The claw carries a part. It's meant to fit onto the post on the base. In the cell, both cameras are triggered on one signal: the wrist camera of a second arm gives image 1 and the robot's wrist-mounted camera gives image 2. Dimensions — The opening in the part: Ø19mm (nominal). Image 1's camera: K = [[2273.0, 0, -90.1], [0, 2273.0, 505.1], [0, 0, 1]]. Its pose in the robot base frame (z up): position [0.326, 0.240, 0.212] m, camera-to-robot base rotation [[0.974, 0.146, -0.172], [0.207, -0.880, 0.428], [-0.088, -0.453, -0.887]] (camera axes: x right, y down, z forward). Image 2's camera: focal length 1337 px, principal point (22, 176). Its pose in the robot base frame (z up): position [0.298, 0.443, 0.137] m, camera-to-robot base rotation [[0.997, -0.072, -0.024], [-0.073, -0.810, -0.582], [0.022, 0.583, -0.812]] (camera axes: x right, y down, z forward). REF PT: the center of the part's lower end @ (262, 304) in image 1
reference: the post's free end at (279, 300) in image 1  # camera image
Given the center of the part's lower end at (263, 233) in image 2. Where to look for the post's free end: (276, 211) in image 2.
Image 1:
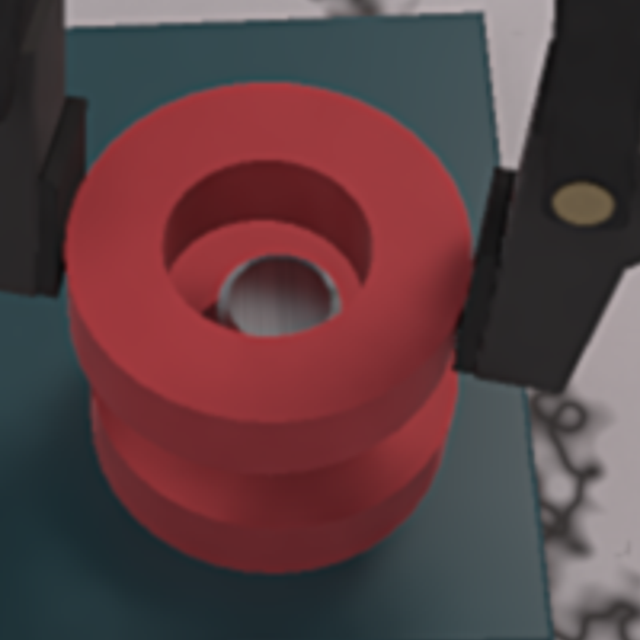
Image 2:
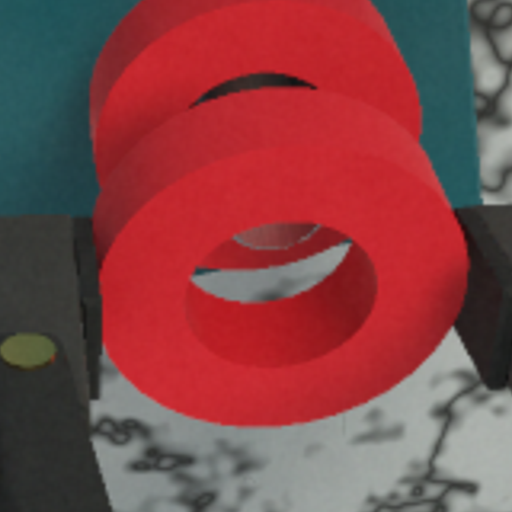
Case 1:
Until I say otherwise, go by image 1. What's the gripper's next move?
It's lined up and straight, so guide it straight on.
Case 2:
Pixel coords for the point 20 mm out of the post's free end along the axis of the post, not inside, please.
(292, 178)
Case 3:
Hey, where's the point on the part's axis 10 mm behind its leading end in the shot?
(267, 246)
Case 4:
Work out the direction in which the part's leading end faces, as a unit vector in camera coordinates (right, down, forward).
[0.09, 0.45, 0.89]
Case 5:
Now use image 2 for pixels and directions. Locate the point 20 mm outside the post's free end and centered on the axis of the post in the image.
(314, 342)
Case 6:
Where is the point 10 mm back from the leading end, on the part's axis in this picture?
(280, 297)
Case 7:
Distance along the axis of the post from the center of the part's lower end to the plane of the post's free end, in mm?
1.4 mm
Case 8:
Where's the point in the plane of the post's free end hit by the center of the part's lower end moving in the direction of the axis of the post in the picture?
(261, 225)
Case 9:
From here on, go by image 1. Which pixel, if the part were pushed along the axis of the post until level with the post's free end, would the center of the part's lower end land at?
(261, 312)
